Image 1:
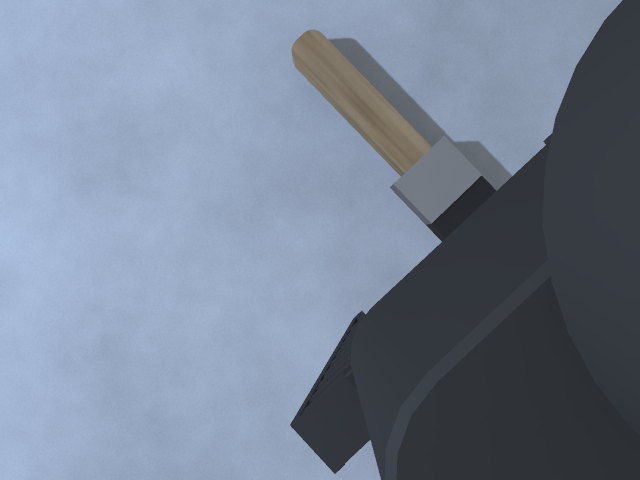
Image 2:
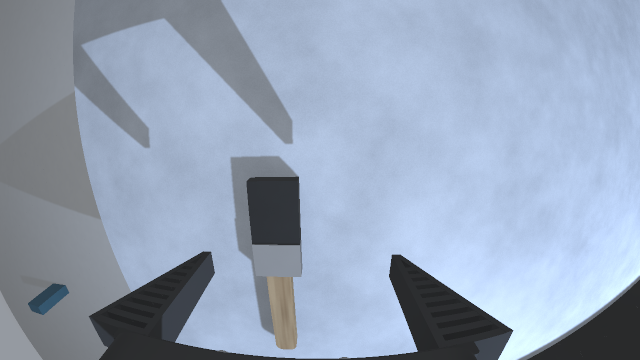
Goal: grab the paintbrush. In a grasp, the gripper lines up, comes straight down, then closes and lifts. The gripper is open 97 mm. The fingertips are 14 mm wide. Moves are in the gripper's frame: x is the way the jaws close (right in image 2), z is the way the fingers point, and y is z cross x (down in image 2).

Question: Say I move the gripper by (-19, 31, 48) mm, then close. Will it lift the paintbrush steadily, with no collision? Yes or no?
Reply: Yes

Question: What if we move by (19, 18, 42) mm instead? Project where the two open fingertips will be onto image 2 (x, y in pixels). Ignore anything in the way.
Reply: (263, 257) and (399, 256)

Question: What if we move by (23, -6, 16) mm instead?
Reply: (257, 242) and (421, 241)
